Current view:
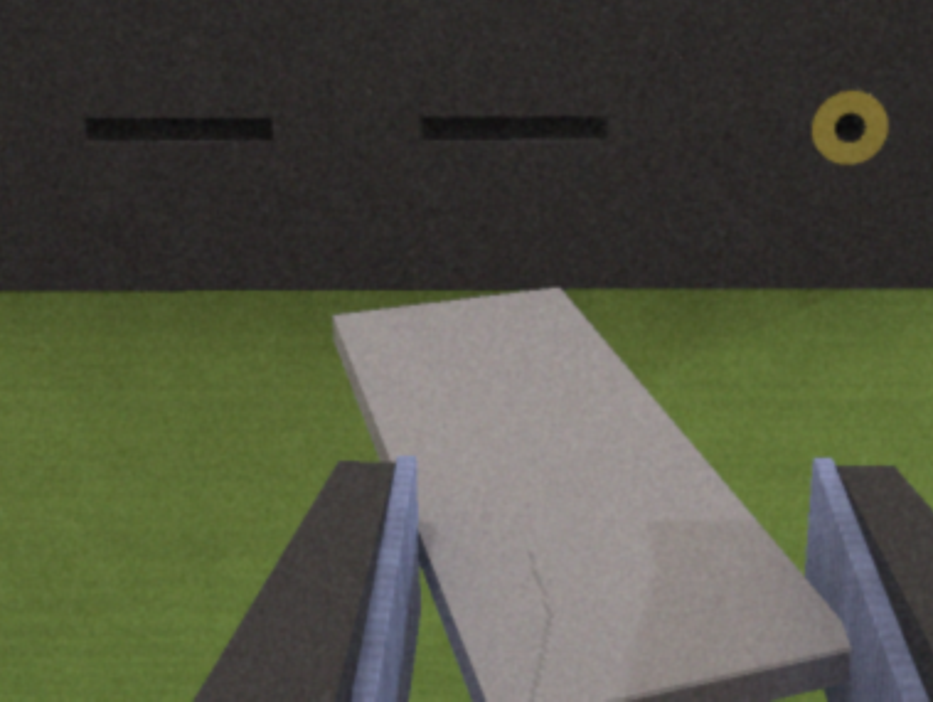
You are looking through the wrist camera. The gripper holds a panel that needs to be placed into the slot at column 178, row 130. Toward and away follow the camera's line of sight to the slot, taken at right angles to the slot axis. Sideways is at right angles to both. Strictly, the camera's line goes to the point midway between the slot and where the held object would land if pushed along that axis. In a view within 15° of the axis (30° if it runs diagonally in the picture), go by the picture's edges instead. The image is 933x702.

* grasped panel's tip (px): [448, 312]
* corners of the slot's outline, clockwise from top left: [84, 119], [270, 118], [271, 141], [86, 141]
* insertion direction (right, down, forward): [0.00, -0.25, 0.97]
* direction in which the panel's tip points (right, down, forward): [-0.29, -0.26, 0.92]
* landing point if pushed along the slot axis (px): [462, 197]
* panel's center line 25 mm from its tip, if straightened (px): [435, 427]

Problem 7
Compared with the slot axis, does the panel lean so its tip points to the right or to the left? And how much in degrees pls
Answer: 15 degrees left

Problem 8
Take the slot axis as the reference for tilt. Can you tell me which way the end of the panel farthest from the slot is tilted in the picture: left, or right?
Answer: Right

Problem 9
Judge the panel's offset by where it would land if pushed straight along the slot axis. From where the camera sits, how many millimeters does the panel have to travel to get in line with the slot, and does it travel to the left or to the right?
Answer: 38.1 mm, to the left
